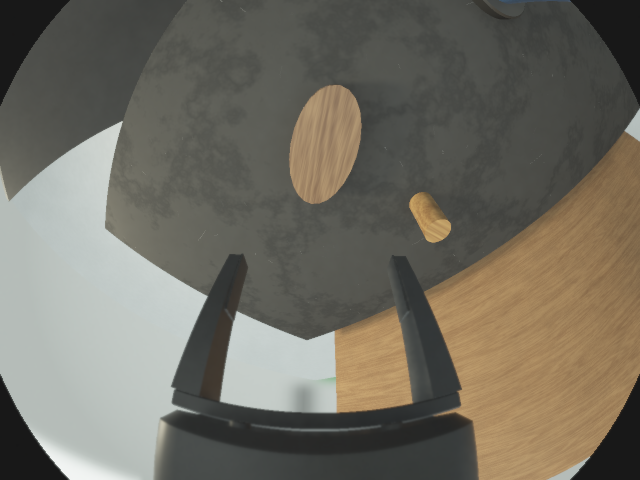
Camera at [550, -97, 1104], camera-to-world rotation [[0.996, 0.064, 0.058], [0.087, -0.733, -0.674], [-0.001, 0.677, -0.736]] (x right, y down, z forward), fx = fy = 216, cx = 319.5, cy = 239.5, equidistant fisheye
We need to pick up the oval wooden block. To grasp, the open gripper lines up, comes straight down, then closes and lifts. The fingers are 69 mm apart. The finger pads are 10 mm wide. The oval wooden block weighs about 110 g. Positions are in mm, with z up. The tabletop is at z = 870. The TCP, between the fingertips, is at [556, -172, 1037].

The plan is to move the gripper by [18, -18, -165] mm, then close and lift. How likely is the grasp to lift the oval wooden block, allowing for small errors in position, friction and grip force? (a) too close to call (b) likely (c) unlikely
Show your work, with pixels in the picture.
Open fingertips: [302, 163] and [363, 165]
Their height above the table: 3 mm
Way in: a finger hits the oval wooden block at [301, 175].
Answer: c

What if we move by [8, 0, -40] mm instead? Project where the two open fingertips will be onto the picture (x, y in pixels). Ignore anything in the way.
[275, 212] and [386, 214]

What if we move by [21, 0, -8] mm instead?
[290, 250] and [420, 251]

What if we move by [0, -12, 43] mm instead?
[231, 355] and [397, 357]

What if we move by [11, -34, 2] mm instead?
[273, 301] and [388, 301]
